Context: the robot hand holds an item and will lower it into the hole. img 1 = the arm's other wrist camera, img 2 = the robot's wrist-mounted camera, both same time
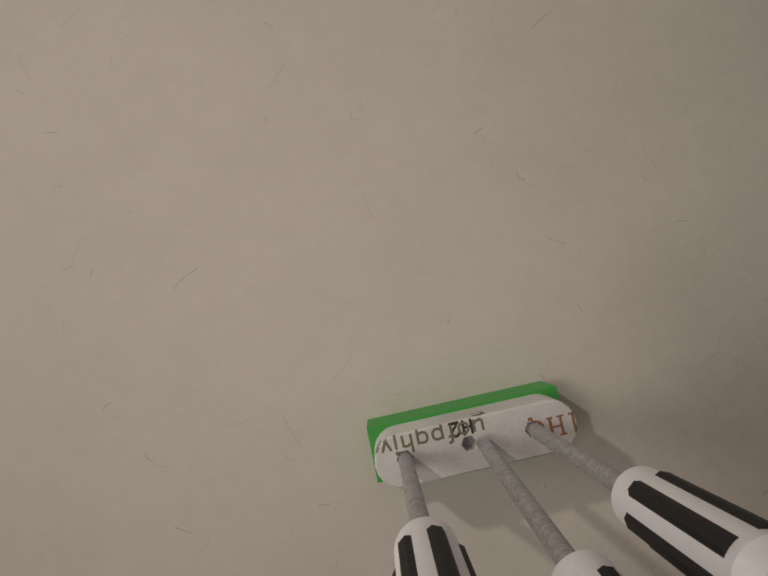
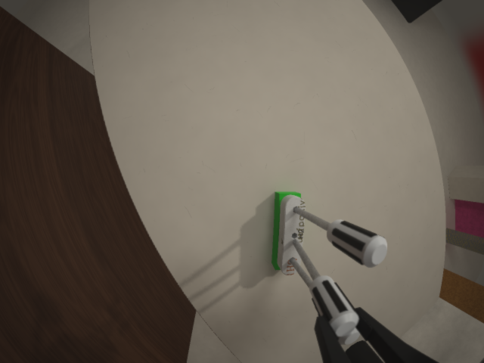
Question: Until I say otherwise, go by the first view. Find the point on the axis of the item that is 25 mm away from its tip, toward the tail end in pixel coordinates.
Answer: (500, 467)
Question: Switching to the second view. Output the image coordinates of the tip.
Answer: (294, 241)
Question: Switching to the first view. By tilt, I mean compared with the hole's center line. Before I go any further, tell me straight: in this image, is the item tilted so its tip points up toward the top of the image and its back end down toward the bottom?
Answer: Yes
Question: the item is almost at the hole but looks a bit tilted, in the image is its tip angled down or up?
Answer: its tip is angled up.
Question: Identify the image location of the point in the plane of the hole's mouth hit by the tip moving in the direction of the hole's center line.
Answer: (481, 440)
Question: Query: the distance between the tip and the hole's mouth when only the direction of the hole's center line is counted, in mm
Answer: 2.2
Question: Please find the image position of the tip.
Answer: (482, 442)
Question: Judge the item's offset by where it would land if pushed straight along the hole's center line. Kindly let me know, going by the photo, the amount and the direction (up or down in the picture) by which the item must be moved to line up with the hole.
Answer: Down, 1.2 mm
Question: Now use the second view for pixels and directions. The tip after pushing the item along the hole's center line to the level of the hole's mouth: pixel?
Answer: (294, 240)
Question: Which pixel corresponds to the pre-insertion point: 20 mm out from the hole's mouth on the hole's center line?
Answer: (301, 242)
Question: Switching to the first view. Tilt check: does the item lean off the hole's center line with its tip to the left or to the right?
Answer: left
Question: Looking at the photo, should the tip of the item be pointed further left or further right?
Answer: It should be pointed further right.
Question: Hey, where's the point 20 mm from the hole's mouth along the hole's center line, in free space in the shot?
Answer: (480, 457)
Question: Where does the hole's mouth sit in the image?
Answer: (469, 443)
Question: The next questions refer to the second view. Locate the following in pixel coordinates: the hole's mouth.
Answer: (294, 236)
